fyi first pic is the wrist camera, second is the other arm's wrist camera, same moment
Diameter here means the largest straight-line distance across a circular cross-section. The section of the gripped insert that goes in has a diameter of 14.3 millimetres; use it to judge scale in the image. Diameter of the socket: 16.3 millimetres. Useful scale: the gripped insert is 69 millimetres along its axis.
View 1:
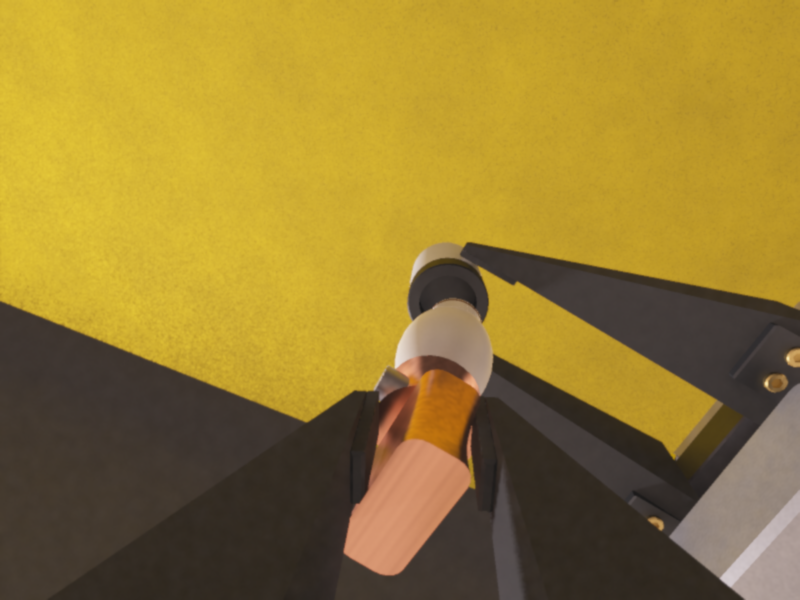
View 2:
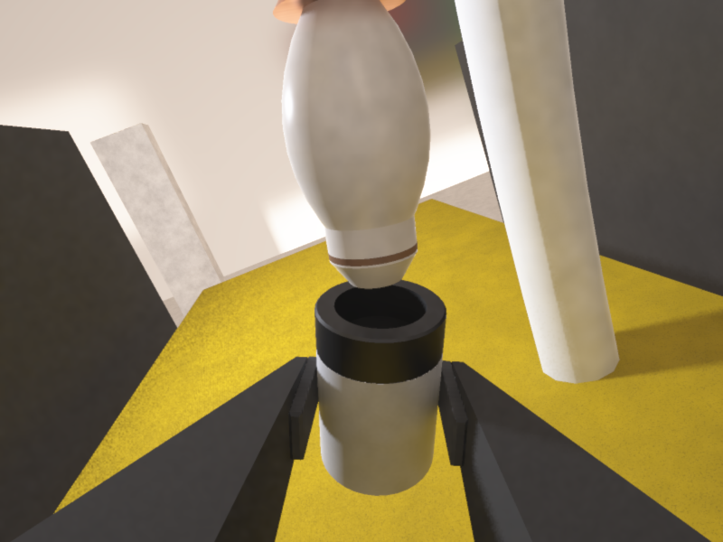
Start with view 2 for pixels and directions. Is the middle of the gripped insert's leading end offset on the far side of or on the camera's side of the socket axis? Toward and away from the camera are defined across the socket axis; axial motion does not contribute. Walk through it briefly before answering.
View 2: tip at (376, 278), socket at (380, 304)
View 1: tip at (456, 317), socket at (447, 303)
Let g be the gap along the axis, d the offset away from view 2's camera, and s the offset to the right in view 2
s ≈ -0.7 mm
In view 2 it looks 4.2 mm out along the axis: 0.88 g + 0.48 d = 4.2
In view 1 it looks 1.9 mm across the axis (right is positive): -0.83 d + 0.55 s = 1.9
Solving: g = 6.3 mm, d = -2.8 mm
Answer: Camera's side

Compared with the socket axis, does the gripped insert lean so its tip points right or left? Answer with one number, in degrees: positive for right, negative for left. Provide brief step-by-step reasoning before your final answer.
Tip at (376, 278)
30 mm back along its center line: (350, 82)
If it were straight, that would be at (380, 79)
The difference has a component of 30.4 px left
At about 7.14 px/mm, that's 30.4 / 7.14 = 4.3 mm
Its rear end leans asin(4.3 / 30) = 8° that way, so its tip points right
Answer: +8

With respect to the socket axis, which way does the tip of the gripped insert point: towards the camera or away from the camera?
Towards
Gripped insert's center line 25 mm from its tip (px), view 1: (443, 361)
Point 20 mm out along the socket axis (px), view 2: (383, 192)
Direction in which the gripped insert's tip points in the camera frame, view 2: [0.13, 0.94, 0.30]
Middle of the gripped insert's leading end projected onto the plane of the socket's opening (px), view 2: (376, 311)
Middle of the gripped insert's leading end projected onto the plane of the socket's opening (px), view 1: (455, 310)
